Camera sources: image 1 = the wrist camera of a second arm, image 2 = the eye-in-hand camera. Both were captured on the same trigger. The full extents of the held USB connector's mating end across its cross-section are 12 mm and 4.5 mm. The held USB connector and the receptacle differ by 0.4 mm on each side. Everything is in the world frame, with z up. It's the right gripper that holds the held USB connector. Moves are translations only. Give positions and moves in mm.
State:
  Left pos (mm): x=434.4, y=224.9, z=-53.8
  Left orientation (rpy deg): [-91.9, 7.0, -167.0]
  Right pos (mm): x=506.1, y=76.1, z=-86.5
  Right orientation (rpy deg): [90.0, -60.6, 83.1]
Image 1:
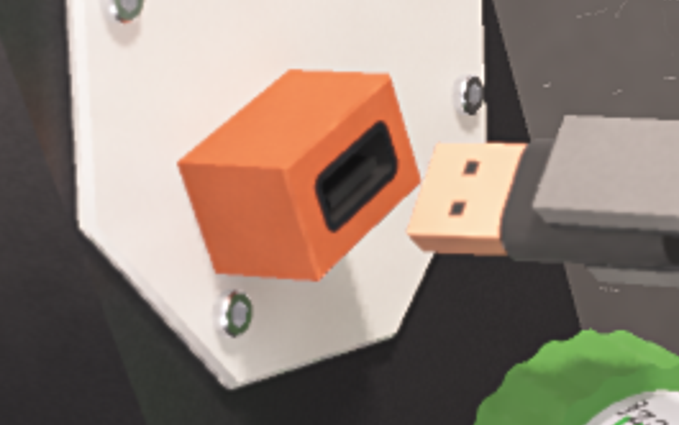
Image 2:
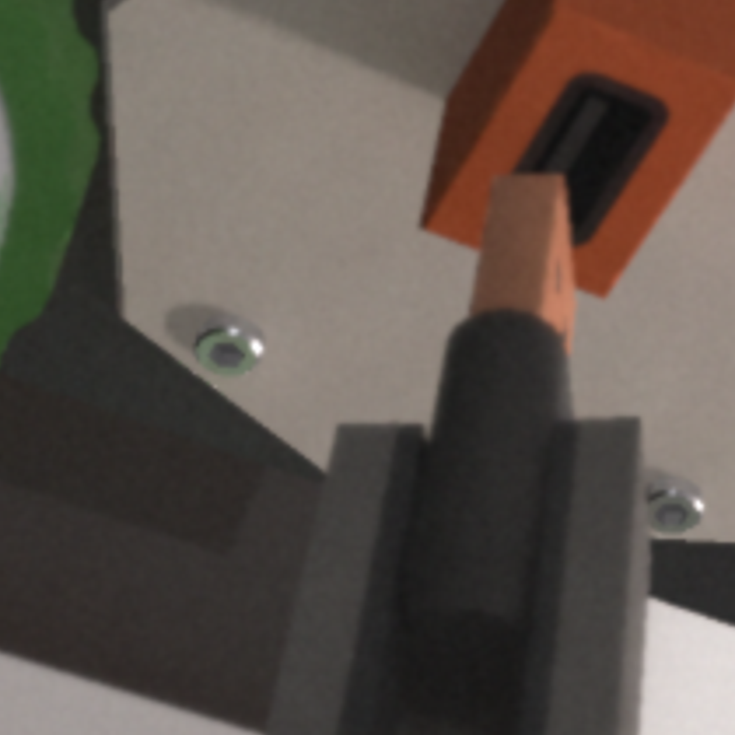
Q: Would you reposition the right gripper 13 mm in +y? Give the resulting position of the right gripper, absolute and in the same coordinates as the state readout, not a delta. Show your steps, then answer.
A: Now at x=506.1, y=76.1, z=-86.5
Move by x=0.0, y=13.0, z=0.0
x: 506.1 + 0.0 = 506.1
y: 76.1 + 13.0 = 89.1
z: -86.5 + 0.0 = -86.5
Final answer: x=506.1, y=89.1, z=-86.5

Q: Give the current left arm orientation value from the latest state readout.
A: [-91.9, 7.0, -167.0]
